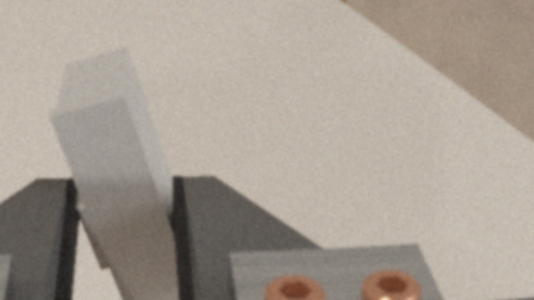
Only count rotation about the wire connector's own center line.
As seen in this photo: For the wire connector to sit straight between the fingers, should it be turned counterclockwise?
No
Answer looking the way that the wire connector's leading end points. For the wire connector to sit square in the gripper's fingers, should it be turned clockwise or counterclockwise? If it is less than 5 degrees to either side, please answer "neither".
Clockwise
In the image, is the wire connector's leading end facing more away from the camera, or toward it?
Away
